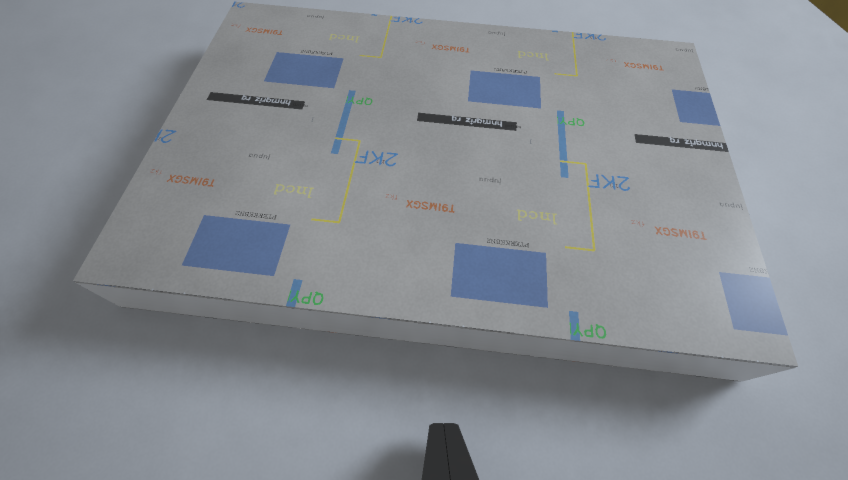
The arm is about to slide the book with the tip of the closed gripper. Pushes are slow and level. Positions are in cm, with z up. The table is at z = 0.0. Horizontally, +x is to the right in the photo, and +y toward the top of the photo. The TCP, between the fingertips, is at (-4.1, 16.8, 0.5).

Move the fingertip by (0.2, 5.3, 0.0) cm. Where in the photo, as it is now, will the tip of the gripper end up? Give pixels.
(445, 261)

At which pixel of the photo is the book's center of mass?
(443, 158)

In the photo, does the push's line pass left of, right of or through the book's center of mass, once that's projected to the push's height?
Through it

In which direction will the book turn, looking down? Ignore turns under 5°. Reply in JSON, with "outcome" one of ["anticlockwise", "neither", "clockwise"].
{"outcome": "neither"}

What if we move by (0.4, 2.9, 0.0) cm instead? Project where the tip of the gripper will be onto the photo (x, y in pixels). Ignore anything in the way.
(455, 330)
